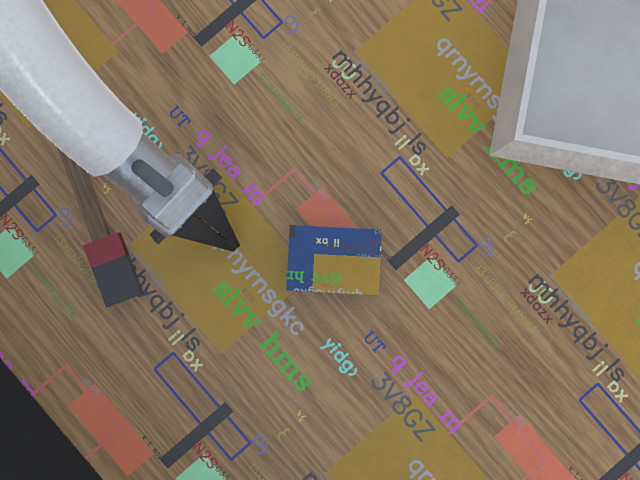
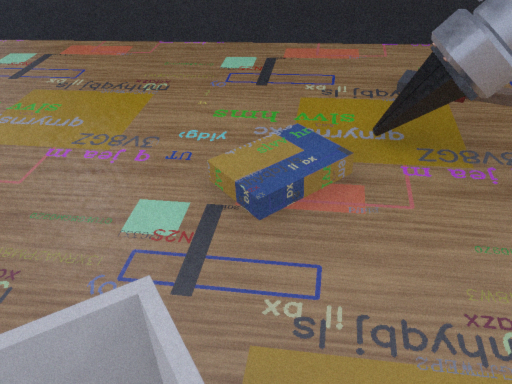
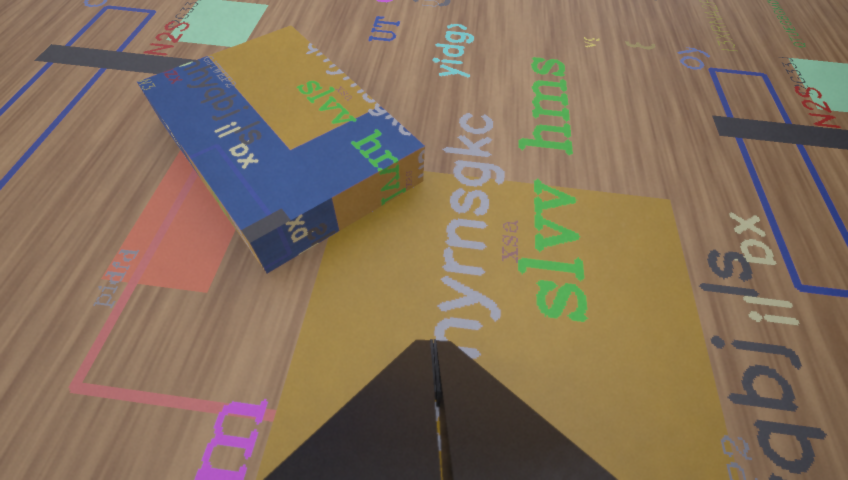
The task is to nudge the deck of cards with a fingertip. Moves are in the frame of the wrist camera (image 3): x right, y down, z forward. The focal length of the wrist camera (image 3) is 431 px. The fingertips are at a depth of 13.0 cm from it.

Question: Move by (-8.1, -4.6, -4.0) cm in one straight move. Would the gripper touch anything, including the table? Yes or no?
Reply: No

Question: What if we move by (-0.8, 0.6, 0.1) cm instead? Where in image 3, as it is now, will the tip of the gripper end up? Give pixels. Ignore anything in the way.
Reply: (406, 363)
